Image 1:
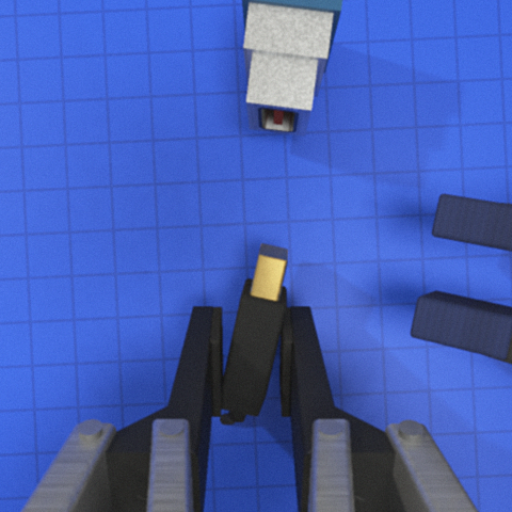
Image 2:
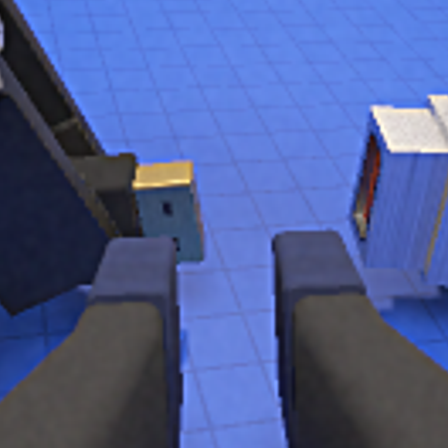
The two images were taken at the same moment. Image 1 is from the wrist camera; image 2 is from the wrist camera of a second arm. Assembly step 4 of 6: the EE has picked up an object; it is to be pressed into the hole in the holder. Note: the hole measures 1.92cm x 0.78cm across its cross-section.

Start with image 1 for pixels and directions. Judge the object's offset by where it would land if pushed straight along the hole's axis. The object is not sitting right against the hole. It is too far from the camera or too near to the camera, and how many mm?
Too far from the camera, by 4.5 mm.
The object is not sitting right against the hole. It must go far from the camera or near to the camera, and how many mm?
Near to the camera, by 4.5 mm.
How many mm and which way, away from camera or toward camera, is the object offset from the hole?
4.5 mm away from the camera.
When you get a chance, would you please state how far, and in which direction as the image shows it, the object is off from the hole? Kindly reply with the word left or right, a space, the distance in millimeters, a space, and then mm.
right 3.2 mm
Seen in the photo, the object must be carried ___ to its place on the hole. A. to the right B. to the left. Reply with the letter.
B
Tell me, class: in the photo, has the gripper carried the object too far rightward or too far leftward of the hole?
It has carried it too far rightward.
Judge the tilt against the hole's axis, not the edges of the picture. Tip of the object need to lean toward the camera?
No
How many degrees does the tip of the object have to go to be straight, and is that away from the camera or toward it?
13°, away from the camera
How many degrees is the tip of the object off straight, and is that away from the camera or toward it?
13°, toward the camera
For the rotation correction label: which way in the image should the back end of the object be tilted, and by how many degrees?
Right, 5°
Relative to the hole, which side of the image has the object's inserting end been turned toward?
Right
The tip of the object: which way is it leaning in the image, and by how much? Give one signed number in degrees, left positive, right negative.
-5°
